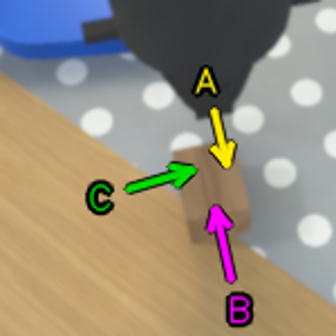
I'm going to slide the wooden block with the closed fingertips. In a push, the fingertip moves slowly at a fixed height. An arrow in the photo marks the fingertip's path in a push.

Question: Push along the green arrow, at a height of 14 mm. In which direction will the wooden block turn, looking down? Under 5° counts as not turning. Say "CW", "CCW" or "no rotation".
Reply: CW
